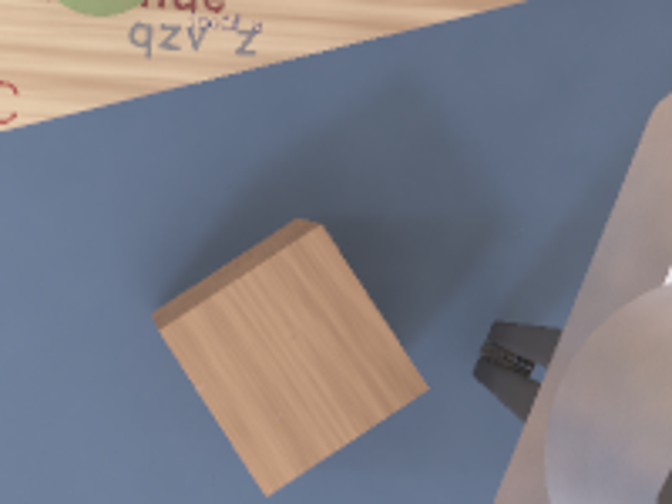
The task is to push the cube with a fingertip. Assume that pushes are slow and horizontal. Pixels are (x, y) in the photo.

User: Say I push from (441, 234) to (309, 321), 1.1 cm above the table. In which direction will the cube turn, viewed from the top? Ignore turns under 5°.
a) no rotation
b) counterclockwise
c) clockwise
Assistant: a
